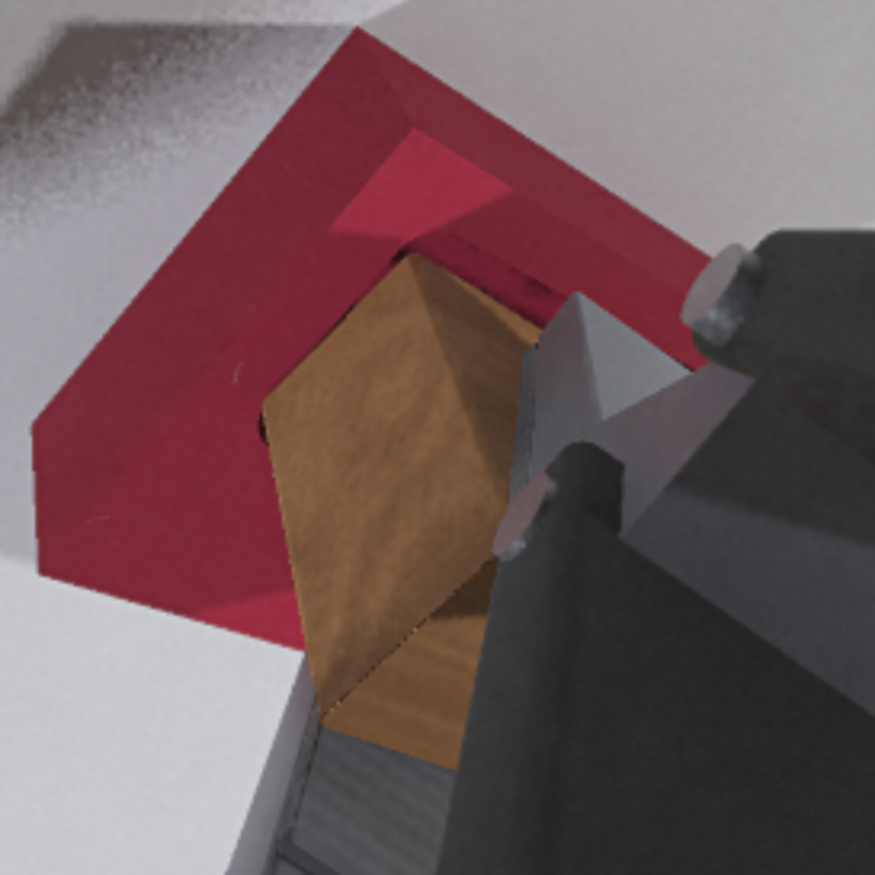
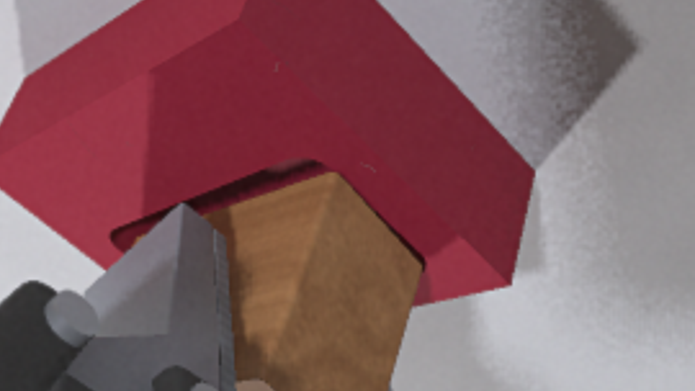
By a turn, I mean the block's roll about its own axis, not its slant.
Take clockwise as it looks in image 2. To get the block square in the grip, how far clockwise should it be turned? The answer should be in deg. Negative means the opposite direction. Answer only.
-6
